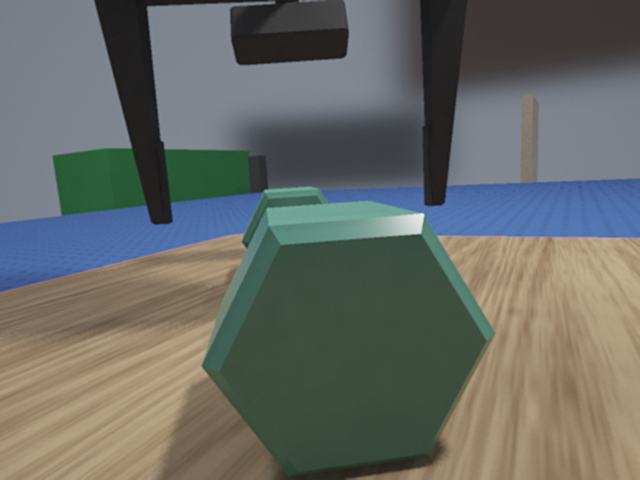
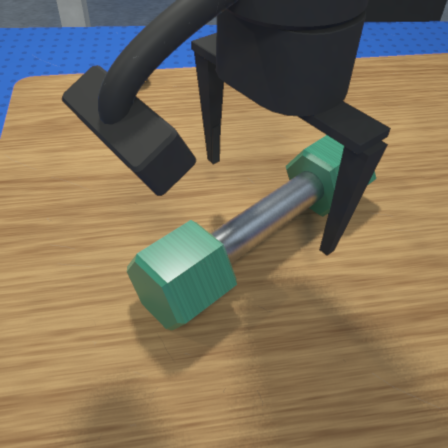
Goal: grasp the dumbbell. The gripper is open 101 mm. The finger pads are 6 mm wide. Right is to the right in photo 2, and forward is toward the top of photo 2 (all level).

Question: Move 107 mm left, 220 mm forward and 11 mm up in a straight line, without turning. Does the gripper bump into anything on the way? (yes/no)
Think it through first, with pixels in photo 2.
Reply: Path of the gripper's tip: (265, 202) to (140, 32)
Height above the table: 40 mm to 51 mm
Nothing is in the way.
Answer: no
